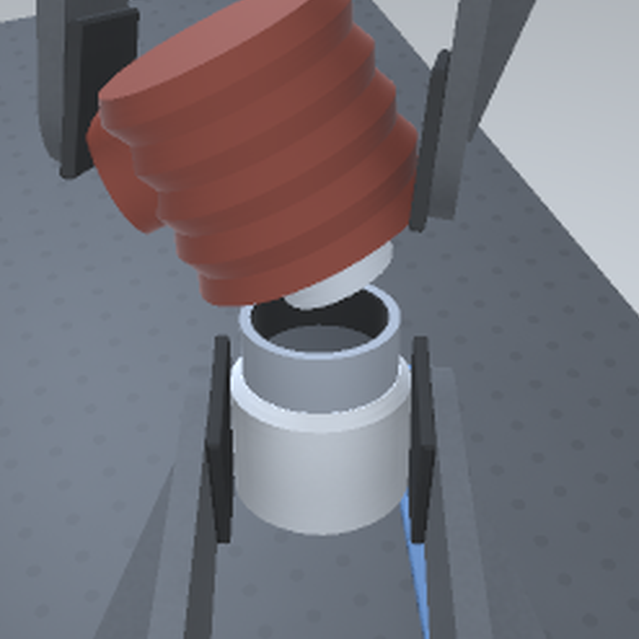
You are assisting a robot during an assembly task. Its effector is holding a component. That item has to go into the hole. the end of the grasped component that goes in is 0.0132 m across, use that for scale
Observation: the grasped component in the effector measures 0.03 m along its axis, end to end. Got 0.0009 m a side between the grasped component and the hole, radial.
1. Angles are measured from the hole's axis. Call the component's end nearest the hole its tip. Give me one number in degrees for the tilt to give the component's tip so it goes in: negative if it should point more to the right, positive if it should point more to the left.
+26°
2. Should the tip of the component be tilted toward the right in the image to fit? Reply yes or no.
no
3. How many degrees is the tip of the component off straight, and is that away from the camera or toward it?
6°, toward the camera
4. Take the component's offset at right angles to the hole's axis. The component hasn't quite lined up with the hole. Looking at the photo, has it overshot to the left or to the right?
It has overshot to the right.
